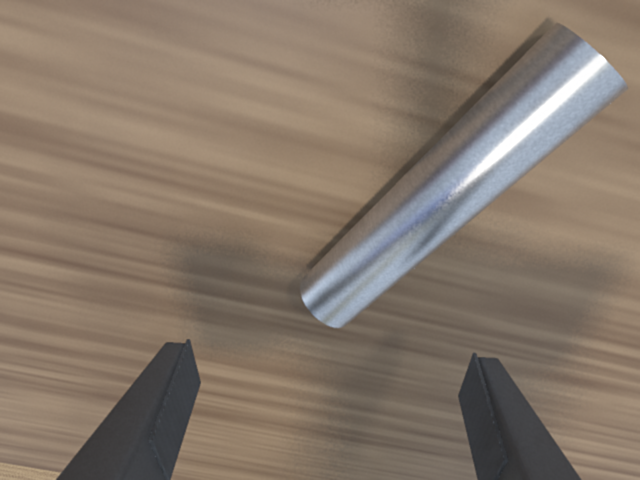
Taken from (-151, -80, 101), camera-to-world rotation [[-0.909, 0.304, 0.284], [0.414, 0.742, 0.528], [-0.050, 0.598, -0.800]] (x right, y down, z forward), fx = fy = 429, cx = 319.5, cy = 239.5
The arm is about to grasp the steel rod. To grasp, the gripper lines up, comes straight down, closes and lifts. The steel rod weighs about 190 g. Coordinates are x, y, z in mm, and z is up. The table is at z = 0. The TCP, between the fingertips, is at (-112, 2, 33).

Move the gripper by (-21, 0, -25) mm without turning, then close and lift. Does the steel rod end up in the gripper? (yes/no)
yes

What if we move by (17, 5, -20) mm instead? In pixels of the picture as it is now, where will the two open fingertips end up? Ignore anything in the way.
(178, 330) and (399, 341)

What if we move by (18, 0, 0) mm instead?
(139, 376) and (394, 389)

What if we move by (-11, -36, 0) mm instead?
(142, 246) and (478, 260)

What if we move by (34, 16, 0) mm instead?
(132, 420) and (360, 432)
